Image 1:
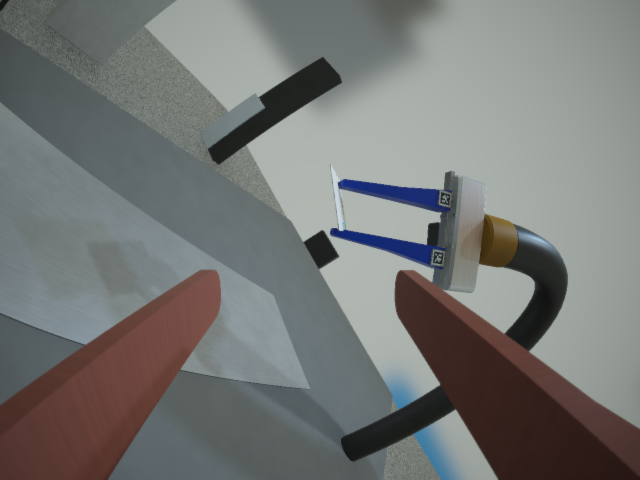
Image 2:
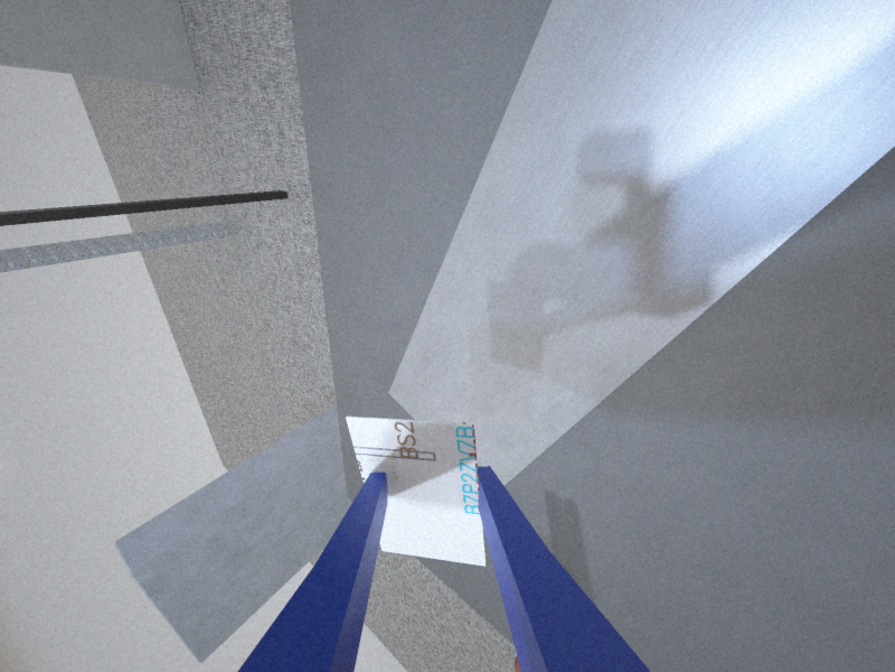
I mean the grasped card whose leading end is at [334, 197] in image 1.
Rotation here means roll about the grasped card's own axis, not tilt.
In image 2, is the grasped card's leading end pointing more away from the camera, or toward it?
Away
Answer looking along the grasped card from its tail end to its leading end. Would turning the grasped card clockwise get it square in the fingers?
No
